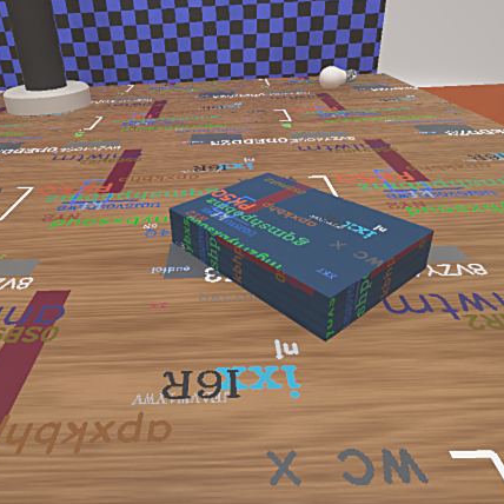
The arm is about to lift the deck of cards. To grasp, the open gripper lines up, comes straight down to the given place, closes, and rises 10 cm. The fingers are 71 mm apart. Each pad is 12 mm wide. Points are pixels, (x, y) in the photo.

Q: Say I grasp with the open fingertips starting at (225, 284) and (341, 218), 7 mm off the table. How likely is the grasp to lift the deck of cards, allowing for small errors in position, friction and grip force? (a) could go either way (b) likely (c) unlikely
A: a
